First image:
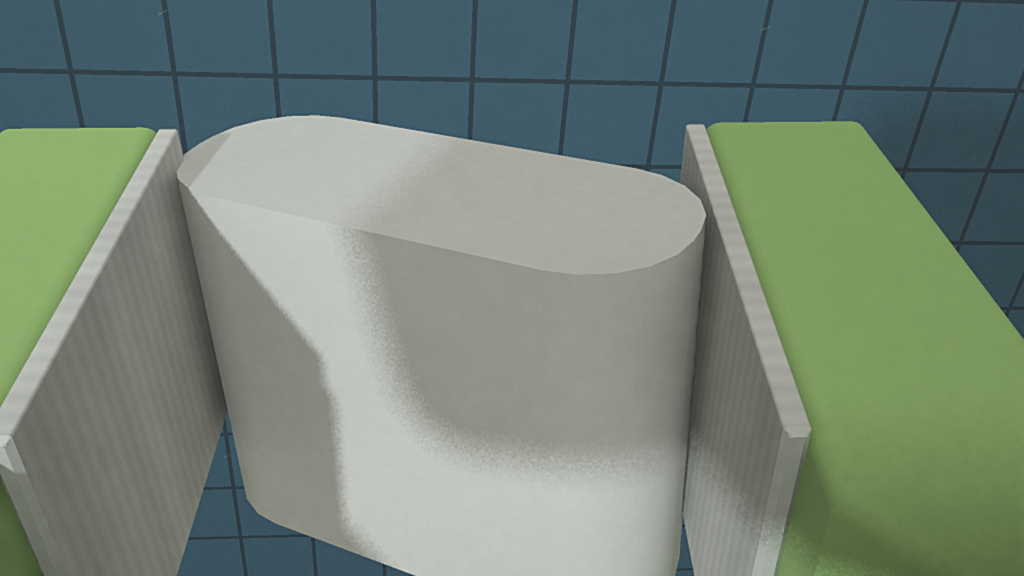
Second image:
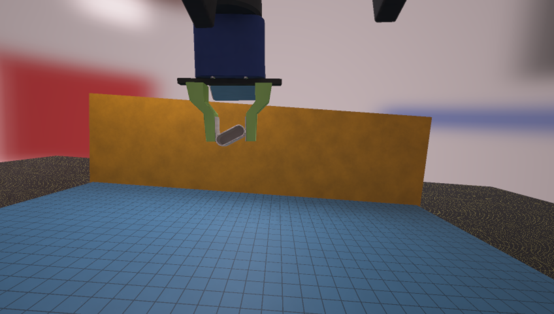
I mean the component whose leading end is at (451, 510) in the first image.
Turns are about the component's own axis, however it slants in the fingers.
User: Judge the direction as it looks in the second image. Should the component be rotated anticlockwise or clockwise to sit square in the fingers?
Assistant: clockwise
